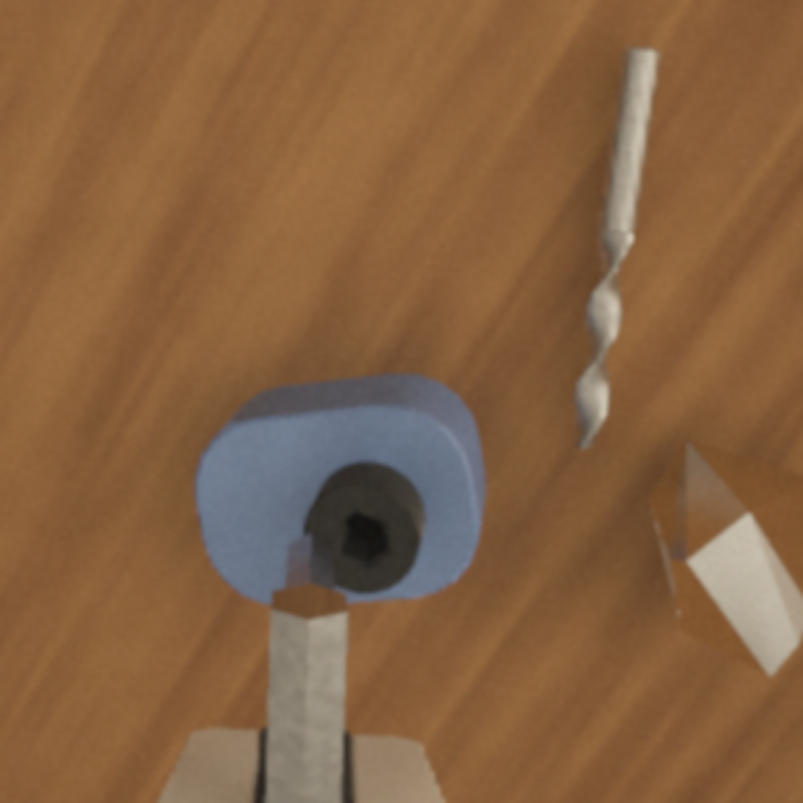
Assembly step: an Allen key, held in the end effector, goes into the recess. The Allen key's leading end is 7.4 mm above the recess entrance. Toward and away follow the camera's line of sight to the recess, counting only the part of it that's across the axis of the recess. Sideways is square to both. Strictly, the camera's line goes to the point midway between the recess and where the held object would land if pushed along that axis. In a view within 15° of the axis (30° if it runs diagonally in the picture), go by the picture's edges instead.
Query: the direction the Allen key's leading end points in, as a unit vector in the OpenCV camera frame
[0.05, -0.14, 0.99]

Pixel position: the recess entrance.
(360, 539)

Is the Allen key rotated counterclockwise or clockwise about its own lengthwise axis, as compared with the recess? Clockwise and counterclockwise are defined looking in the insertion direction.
Clockwise

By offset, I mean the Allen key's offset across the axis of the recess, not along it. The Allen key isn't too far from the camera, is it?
Yes, it is.

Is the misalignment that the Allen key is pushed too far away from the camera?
Yes

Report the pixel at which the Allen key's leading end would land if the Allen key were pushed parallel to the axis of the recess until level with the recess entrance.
(319, 536)

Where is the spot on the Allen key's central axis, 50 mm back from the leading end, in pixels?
(304, 750)

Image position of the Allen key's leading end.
(310, 557)

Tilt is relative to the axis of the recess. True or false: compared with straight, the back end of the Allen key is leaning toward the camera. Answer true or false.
true

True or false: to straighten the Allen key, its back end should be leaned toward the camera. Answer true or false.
false

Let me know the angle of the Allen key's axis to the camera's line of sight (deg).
22°

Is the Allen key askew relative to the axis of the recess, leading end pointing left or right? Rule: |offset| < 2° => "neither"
Left

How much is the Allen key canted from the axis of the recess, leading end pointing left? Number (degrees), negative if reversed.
9

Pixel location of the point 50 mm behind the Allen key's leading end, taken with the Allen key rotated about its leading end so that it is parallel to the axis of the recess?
(218, 751)
